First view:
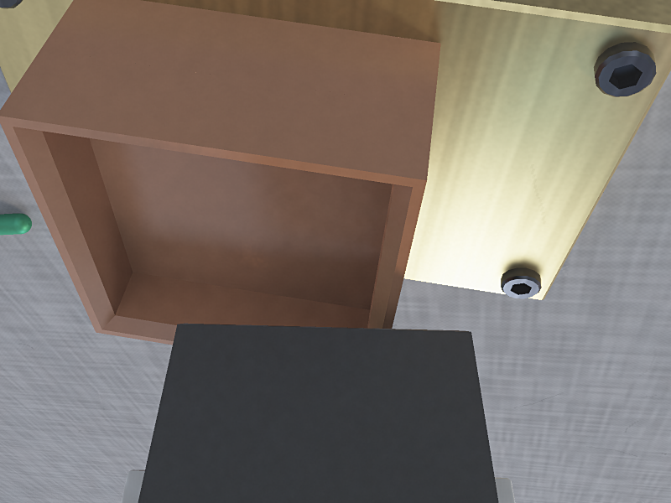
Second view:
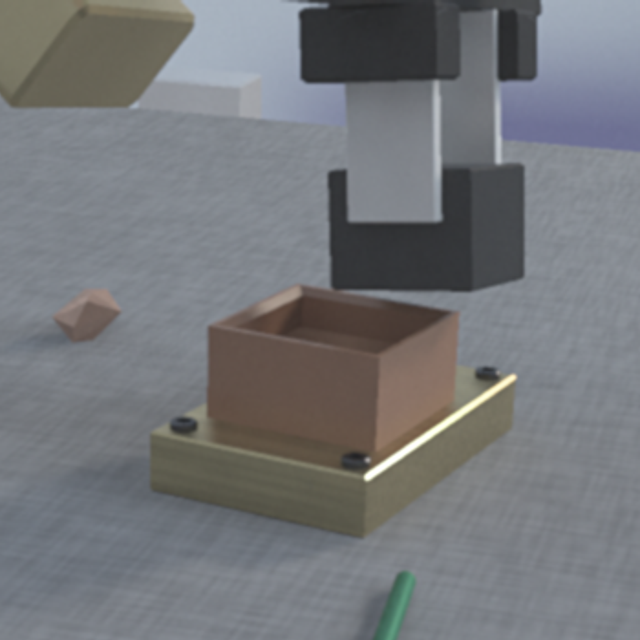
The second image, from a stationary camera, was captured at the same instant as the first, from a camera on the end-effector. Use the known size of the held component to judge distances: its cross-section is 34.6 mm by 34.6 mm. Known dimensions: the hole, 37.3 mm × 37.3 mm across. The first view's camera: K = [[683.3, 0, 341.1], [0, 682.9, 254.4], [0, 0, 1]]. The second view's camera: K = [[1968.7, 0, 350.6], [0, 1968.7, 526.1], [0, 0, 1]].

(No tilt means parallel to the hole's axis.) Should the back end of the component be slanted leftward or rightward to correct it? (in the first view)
It should be slanted leftward.

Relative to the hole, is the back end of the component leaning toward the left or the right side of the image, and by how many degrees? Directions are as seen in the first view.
Toward the right side, 6.5 degrees

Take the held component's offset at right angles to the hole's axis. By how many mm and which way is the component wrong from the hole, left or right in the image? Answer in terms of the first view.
16.1 mm right

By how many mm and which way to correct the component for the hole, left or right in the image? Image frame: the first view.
16.1 mm left

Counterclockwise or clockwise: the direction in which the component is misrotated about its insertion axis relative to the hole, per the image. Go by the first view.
counterclockwise

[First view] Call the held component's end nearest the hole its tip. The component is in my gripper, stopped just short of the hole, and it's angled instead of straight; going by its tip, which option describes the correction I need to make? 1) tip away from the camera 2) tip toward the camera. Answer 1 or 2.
2

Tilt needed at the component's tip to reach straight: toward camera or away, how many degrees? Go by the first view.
Toward, 8.9°

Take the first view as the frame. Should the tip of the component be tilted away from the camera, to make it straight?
No

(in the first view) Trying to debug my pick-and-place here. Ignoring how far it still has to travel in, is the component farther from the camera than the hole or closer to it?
Farther

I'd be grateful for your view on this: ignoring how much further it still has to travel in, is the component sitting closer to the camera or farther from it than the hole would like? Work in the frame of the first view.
farther
